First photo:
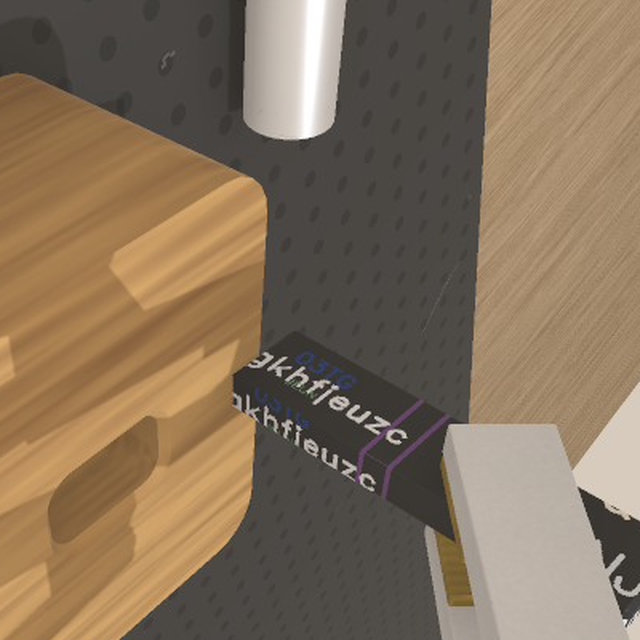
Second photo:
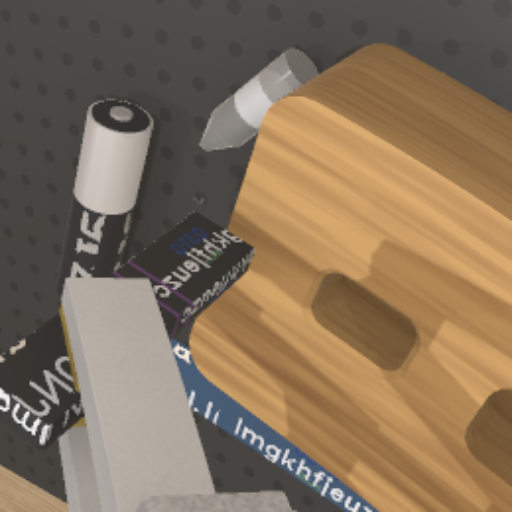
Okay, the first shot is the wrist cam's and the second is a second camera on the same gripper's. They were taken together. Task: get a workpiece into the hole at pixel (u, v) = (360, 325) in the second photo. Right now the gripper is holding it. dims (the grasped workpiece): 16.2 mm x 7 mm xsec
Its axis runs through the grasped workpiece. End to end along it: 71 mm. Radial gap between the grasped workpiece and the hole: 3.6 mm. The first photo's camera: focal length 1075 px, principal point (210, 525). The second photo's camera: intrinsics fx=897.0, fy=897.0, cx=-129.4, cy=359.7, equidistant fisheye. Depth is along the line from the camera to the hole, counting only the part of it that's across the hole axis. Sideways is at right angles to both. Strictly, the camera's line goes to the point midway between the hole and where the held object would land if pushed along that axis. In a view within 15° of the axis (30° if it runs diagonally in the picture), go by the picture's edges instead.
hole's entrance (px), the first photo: (112, 484)
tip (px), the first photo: (260, 365)
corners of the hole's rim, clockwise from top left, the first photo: (51, 494), (163, 410), (165, 475), (61, 559)
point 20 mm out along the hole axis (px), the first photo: (212, 551)
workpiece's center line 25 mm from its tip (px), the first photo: (382, 436)
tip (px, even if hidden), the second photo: (222, 239)
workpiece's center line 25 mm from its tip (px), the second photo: (160, 291)
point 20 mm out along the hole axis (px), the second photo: (317, 373)
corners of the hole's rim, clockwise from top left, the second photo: (325, 267), (420, 333), (392, 381), (302, 318)
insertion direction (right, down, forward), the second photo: [0.76, -0.48, 0.45]
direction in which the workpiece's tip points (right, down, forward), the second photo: [0.74, -0.49, 0.46]
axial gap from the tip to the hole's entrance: 0.3 mm
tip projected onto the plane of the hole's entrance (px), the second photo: (223, 239)
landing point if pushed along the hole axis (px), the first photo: (259, 364)
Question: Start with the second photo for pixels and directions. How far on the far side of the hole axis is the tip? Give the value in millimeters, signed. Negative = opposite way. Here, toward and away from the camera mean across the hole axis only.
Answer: 12.7
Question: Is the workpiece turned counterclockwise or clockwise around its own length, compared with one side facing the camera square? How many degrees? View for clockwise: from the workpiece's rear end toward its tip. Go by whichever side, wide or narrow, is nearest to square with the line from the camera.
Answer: 25° counterclockwise
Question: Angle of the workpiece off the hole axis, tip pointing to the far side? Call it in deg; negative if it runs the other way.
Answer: 1
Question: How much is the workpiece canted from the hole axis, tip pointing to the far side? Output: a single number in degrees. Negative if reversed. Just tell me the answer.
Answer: 1
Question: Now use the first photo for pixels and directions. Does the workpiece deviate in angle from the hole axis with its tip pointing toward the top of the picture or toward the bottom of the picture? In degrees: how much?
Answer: 1° up
